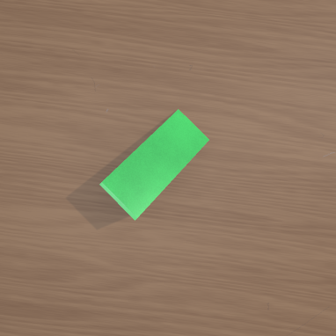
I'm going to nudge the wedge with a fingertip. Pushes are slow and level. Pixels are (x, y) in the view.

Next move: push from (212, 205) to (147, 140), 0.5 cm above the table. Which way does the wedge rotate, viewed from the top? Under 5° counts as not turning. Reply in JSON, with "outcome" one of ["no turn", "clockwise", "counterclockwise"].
{"outcome": "counterclockwise"}
